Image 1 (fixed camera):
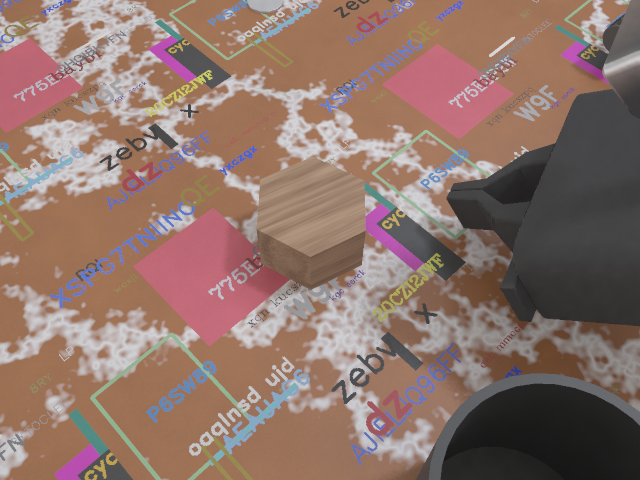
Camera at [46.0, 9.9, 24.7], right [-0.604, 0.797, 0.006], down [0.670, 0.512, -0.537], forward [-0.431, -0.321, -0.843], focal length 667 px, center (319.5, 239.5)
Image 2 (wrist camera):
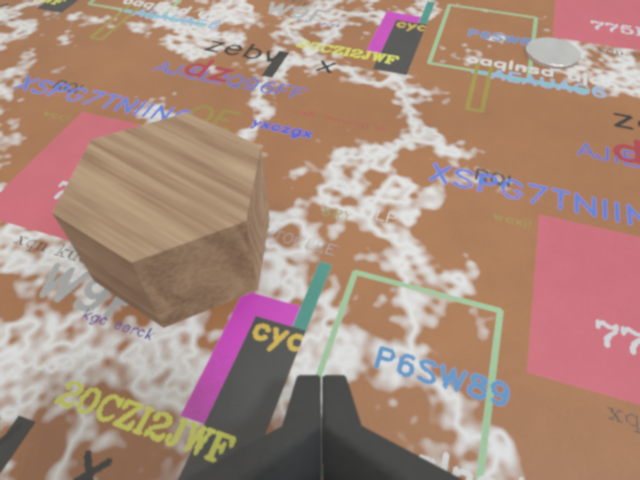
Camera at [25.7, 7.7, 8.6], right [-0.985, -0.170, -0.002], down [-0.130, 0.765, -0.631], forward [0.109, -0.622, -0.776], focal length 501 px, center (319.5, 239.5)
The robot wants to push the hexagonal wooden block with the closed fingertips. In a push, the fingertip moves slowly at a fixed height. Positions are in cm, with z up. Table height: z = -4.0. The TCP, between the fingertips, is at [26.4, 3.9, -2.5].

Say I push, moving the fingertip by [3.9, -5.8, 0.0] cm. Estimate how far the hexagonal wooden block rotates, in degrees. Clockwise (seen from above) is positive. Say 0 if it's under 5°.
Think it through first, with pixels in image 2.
The push goes from [321, 419] to [226, 208].
In image 2, it goes mostly up.
The center of mass is at [175, 215].
The push's line passes right of the center of mass.
Pushing up, right of the center of mass, turns it counterclockwise.
Answer: -32
